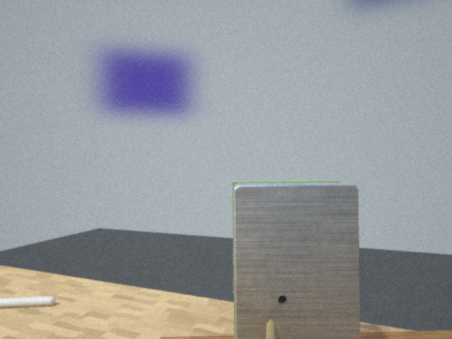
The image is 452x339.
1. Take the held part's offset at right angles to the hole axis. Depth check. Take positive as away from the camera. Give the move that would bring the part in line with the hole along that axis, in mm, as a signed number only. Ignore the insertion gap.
-7

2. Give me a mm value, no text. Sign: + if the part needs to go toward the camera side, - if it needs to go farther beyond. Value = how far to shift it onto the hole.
7

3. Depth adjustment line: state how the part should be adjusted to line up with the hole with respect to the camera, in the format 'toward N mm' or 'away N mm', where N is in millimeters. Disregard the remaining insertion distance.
toward 7 mm

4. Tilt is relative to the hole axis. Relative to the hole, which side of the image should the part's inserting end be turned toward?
Left

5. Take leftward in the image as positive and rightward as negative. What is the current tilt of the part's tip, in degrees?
-7°

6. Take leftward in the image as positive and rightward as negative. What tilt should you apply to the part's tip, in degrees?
7°

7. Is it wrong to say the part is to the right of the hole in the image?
Yes

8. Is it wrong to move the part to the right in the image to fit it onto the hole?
No

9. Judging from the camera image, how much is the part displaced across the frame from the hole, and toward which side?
9 mm toward the left
